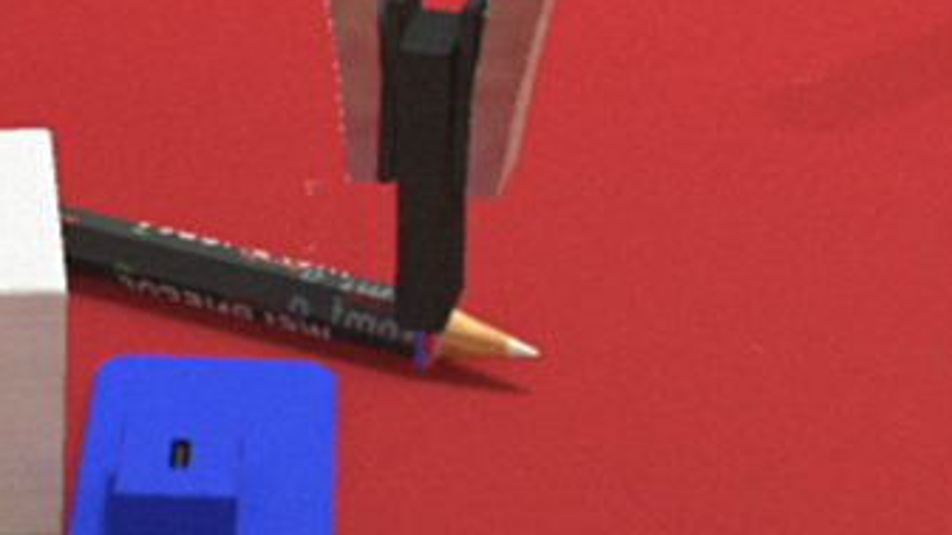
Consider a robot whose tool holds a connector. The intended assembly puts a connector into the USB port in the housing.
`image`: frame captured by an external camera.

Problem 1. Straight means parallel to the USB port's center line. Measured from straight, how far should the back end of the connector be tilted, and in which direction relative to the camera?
4°, away from the camera

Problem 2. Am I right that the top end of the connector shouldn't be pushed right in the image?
No

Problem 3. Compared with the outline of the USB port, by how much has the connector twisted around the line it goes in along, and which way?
Clockwise, 14°.

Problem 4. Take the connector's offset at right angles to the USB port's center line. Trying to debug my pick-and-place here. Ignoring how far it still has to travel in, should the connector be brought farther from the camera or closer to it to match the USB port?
Closer

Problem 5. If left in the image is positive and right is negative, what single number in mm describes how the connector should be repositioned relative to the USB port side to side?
+32.9 mm

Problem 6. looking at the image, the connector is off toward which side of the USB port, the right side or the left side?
the right side

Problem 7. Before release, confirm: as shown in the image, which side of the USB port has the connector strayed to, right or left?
Right
